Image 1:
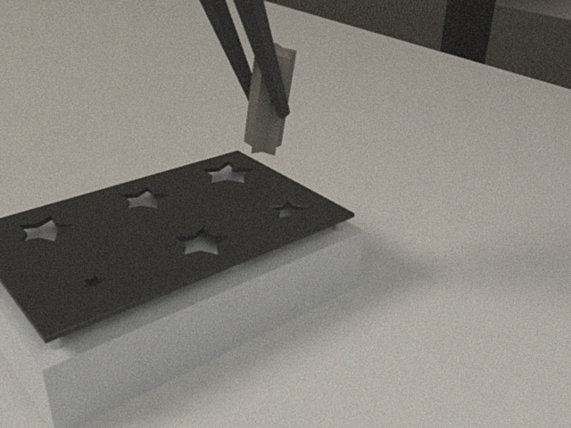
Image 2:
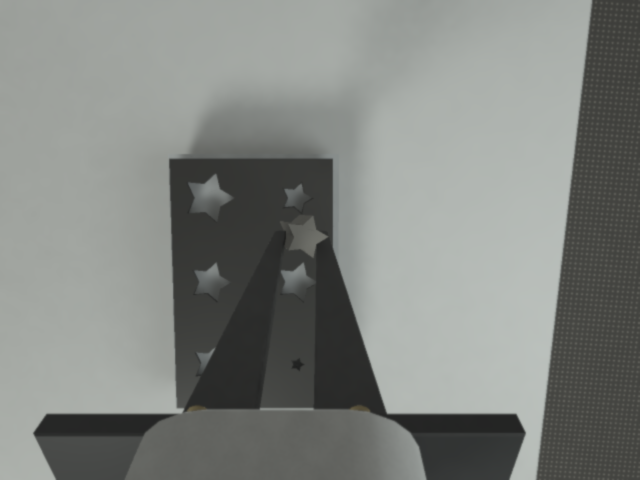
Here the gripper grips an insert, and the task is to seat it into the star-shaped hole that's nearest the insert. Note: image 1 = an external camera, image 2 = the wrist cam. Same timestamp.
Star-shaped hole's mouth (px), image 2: (296, 197)
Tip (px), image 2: (294, 231)
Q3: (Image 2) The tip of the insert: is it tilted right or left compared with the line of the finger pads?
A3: Left
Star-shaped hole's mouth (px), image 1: (289, 209)
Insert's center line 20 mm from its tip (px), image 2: (298, 233)
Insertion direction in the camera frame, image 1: [-0.02, 0.88, 0.48]
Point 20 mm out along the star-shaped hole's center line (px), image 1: (290, 172)
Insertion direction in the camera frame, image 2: [0.00, -0.08, 1.00]
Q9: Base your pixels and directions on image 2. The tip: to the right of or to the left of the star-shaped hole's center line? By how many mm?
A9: 0.8 mm right
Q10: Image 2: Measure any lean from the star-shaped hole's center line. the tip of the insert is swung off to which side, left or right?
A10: left
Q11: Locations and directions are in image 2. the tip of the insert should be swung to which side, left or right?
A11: right
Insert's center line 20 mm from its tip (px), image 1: (268, 106)
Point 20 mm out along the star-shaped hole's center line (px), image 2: (294, 197)
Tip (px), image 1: (262, 146)
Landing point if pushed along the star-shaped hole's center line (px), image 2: (298, 227)
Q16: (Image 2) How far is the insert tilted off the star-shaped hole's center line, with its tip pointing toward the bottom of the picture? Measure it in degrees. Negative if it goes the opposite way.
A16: 1
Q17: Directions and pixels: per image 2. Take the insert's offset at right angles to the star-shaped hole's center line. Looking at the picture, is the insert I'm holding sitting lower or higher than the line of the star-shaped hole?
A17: lower
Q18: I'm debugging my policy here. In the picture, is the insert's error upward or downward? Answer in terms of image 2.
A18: Downward
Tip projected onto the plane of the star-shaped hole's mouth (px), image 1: (262, 220)
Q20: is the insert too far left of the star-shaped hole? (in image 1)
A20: yes
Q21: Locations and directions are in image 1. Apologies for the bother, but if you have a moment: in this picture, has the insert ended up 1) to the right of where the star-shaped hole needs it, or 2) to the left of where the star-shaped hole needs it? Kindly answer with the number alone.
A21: 2
